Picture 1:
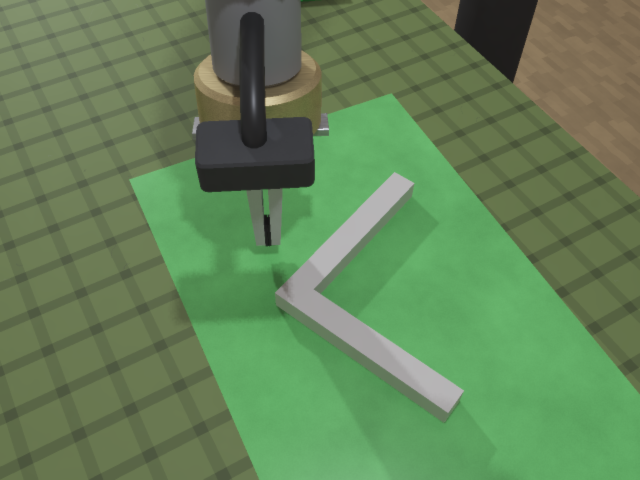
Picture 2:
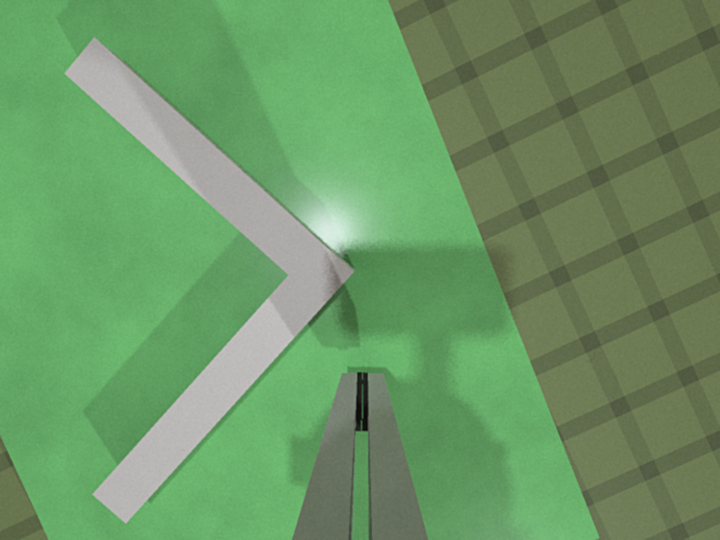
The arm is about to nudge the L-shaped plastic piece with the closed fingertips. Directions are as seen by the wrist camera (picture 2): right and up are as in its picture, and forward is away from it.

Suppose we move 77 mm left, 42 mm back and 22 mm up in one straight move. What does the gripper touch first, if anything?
Nothing

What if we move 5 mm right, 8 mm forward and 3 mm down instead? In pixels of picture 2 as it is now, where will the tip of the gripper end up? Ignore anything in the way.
(373, 385)

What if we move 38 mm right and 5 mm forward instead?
(441, 381)

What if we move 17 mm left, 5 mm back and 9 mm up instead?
(324, 369)
